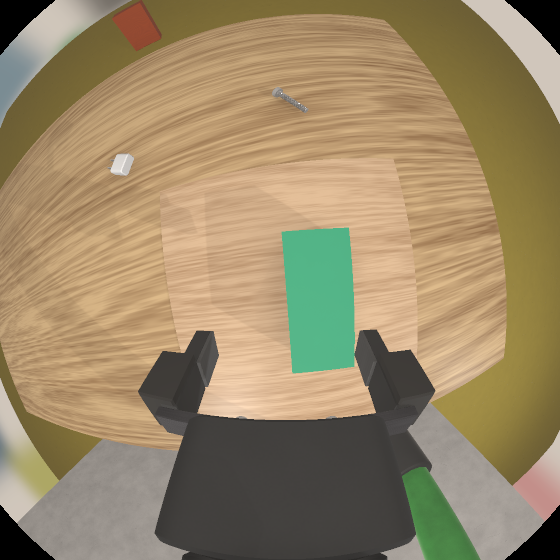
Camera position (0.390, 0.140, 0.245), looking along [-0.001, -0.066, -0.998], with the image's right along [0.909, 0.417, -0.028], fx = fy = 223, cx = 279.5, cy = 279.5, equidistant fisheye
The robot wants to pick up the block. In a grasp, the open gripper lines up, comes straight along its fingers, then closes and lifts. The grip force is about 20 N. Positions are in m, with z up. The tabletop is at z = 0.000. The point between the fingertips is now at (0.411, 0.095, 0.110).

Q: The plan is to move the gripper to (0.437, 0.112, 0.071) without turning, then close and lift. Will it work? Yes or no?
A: No

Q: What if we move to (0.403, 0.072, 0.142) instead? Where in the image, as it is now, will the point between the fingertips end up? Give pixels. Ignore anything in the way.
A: (255, 395)

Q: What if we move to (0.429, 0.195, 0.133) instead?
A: (390, 207)

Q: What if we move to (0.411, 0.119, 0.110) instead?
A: (302, 313)

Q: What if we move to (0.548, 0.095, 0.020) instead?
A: (391, 359)

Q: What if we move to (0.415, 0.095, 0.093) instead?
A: (291, 339)

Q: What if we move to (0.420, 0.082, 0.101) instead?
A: (290, 361)

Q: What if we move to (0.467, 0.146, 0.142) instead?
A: (420, 318)

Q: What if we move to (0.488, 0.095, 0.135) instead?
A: (397, 399)
